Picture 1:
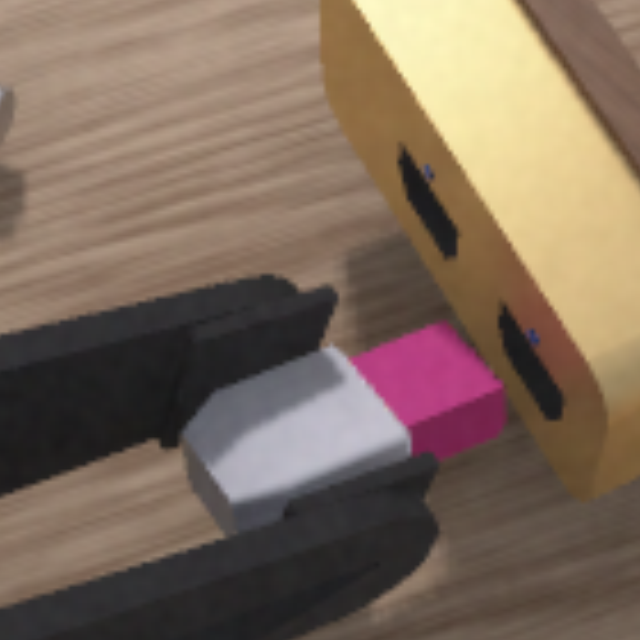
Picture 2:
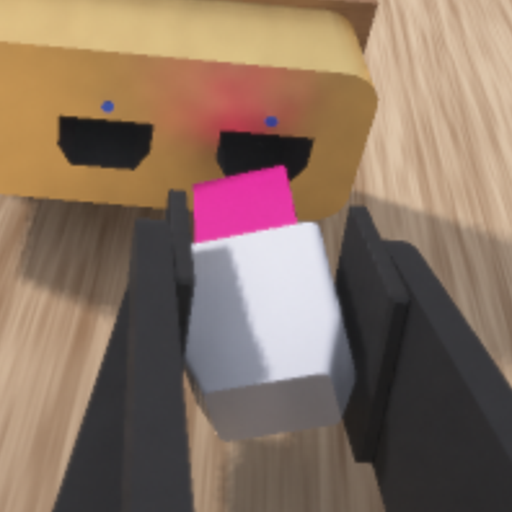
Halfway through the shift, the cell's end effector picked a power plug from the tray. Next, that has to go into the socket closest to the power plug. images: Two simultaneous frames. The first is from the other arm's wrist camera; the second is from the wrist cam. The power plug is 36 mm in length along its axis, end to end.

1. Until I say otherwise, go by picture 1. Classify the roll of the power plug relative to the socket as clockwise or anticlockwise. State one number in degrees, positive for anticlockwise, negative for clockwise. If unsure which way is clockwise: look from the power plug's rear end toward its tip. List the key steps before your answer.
Across its tip, its midline runs from (475, 352) to (478, 412)
Matched to the socket, that would run from (483, 362) to (471, 402)
So it's rolled about 21° anticlockwise
=> 21
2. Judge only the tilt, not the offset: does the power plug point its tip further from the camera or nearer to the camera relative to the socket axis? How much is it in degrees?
5 degrees further
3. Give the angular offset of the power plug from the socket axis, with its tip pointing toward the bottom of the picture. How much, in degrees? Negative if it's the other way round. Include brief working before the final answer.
Tip at (477, 382)
30 mm back along its center line: (257, 473)
If it were straight, that would be at (258, 486)
The difference has a component of 11.8 px toward the top of the picture
At about 8.38 px/mm, that's 11.8 / 8.38 = 1.4 mm
Its rear end leans asin(1.4 / 30) = 3° that way, so its tip points toward the bottom of the picture
=> 3
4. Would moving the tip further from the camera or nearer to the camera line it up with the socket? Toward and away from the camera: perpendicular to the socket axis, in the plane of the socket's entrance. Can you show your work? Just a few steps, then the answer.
Picture 1: tip at (477, 382), socket at (529, 368)
Picture 2: tip at (245, 197), socket at (262, 158)
Let g be the gap along the axis, d the offset away from picture 1's camera, and s the offset downward in picture 1
s ≈ -1.2 mm
In picture 1 it looks 6.5 mm out along the axis: 0.96 g + 0.29 d = 6.5
In picture 2 it looks -3.6 mm across the axis (right is positive): -0.63 d + 0.78 s = -3.6
Solving: g = 5.5 mm, d = 4.2 mm
=> Nearer
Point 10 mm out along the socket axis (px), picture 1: (457, 402)
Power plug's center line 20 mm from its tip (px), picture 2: (258, 297)
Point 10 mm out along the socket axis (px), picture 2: (269, 205)
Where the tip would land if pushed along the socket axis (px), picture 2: (242, 172)
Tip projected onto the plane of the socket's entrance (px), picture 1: (516, 364)
